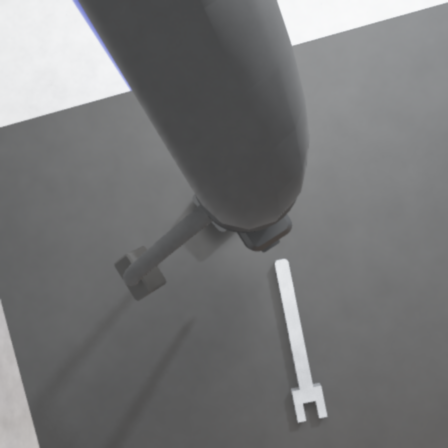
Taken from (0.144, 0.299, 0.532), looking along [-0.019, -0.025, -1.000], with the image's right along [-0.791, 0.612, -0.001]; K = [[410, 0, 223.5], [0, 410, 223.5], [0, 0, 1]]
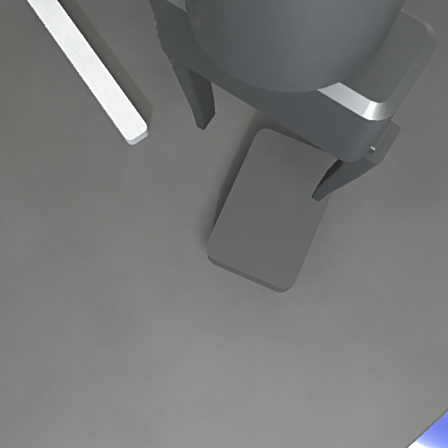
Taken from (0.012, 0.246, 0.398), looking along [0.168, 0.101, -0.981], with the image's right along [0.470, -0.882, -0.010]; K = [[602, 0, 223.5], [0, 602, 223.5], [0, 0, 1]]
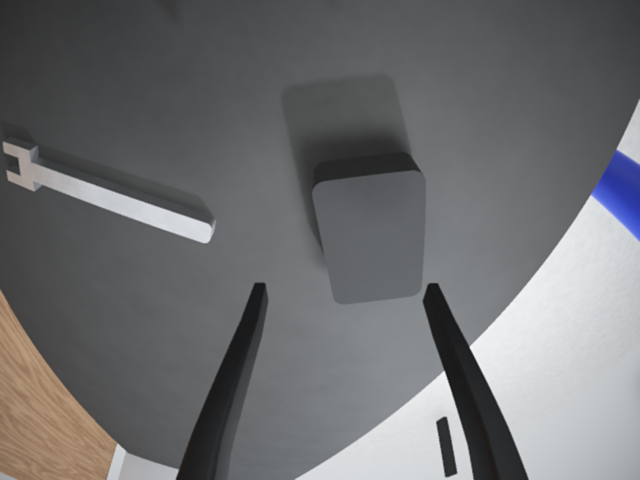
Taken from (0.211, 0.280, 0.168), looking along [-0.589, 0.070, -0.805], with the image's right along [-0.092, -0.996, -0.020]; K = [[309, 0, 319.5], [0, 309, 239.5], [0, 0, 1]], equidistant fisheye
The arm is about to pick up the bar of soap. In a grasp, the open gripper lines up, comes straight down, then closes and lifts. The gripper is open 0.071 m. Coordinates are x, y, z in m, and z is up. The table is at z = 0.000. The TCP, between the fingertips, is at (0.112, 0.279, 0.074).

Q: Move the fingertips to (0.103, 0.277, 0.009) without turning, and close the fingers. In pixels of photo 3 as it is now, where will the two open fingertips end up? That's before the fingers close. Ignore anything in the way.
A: (288, 226) and (401, 228)

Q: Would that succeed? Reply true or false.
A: false
